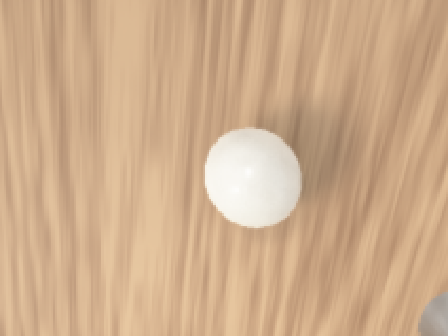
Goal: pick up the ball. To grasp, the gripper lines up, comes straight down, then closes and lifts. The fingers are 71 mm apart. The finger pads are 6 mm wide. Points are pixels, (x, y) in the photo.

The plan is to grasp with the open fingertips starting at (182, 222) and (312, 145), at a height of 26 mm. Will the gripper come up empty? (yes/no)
no
